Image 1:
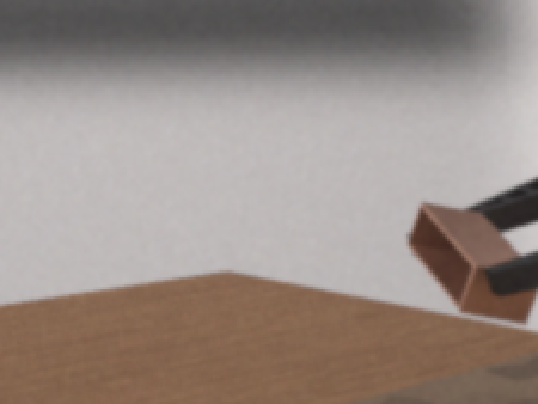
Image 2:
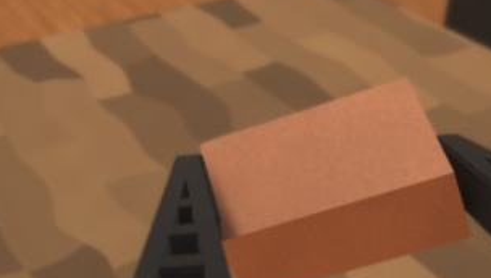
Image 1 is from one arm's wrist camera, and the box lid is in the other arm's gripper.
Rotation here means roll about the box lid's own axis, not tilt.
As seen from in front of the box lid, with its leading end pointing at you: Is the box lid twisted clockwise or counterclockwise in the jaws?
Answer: clockwise
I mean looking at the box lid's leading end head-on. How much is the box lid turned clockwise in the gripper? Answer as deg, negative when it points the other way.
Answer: 19
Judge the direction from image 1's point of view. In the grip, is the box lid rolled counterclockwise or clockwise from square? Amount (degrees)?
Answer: clockwise, 19°
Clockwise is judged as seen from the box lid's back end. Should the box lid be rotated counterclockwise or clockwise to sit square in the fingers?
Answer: clockwise
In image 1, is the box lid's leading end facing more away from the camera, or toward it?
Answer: toward
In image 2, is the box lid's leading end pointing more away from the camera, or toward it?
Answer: away
